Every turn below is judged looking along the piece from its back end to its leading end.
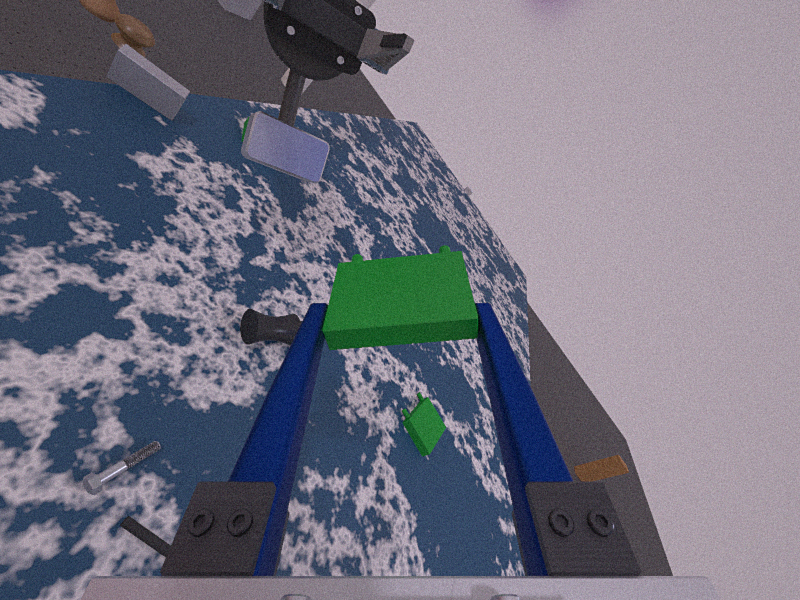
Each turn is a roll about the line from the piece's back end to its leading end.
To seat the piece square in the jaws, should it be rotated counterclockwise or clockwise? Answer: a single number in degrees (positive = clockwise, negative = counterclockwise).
7

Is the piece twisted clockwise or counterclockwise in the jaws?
counterclockwise
